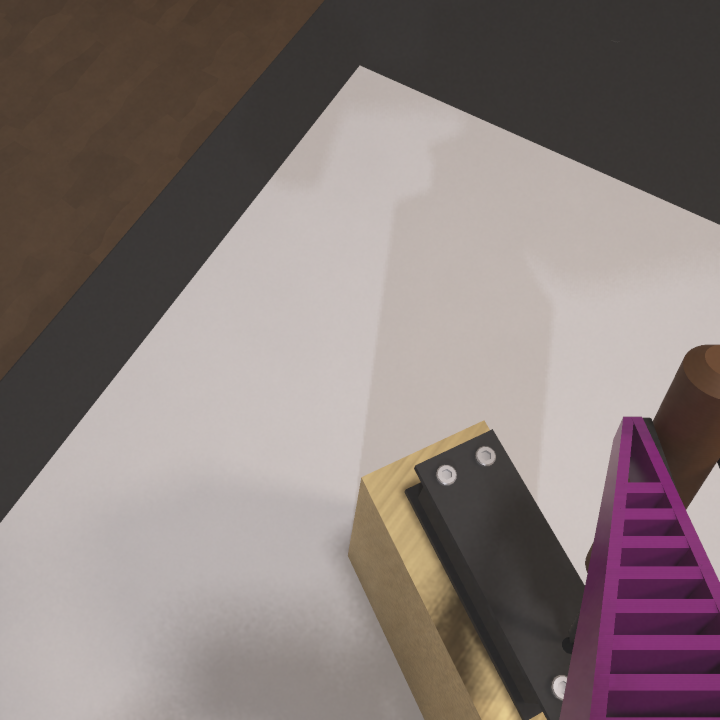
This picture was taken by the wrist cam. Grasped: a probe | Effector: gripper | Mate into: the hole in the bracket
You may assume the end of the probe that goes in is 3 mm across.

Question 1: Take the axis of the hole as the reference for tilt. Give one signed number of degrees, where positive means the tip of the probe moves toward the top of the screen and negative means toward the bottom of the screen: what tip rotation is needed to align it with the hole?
18
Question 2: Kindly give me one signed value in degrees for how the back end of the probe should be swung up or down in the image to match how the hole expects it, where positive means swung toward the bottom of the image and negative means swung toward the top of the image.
+18°
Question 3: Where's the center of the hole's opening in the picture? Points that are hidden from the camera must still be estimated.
(569, 645)
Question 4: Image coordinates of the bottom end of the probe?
(571, 642)
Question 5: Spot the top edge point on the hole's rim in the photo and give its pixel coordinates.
(567, 637)
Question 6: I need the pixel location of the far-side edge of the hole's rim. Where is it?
(577, 644)
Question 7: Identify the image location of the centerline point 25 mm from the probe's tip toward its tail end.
(599, 591)
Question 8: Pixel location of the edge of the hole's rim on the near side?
(562, 646)
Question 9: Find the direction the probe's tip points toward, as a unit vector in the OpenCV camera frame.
[0.00, 0.68, 0.73]
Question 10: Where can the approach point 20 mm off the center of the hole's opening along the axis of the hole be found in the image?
(602, 639)
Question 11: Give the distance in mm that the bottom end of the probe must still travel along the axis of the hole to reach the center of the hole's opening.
1.4 mm
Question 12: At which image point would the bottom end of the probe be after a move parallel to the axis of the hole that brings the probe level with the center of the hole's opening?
(569, 642)
